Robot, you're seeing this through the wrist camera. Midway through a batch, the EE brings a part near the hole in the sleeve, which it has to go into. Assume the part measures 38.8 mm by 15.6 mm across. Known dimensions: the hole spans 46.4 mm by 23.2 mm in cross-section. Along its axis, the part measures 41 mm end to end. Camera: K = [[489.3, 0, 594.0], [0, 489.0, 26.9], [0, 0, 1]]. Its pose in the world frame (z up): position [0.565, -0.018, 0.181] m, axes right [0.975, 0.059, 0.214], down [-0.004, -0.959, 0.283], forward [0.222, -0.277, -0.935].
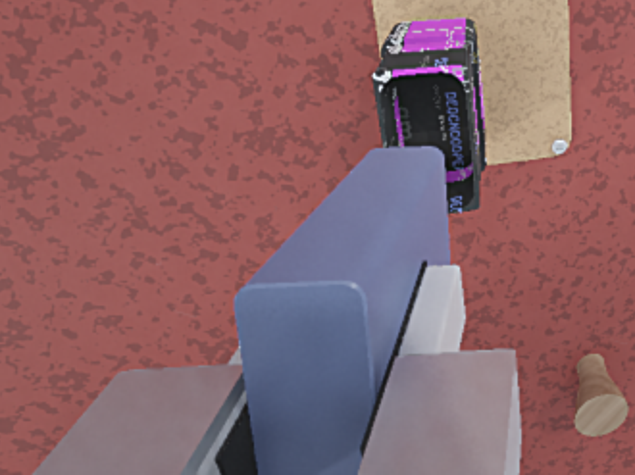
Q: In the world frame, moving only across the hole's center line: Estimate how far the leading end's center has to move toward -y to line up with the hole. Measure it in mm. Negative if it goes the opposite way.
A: 4.6
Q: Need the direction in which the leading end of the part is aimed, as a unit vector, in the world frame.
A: [0.16, -0.12, -0.98]
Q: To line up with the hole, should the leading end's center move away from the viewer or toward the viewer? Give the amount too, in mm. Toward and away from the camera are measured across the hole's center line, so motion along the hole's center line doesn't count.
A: away, 4.6 mm
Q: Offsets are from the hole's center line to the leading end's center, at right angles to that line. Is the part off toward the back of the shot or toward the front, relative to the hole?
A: Toward the front
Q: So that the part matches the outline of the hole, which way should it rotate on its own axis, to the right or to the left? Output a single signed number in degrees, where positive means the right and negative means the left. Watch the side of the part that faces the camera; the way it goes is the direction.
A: -1
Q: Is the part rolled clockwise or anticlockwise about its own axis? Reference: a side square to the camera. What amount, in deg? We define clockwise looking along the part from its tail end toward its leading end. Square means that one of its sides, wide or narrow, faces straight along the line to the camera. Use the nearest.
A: anticlockwise, 29°
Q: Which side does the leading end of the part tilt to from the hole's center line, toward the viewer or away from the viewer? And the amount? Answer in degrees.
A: away, 5°
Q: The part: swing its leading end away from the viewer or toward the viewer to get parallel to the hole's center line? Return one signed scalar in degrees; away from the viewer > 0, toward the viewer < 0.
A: -5
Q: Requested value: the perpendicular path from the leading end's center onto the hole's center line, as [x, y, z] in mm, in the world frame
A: [-0.7, -4.6, 0.0]
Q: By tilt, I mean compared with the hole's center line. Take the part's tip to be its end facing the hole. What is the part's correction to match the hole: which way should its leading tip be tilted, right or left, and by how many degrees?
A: Left, 10 degrees
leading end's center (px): [411, 234]
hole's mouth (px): [429, 146]
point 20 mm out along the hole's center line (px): [421, 186]
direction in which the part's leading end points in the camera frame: [-0.06, -0.17, 0.98]
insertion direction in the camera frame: [-0.21, -0.28, 0.94]
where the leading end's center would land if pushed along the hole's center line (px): [431, 132]
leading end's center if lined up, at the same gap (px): [408, 253]
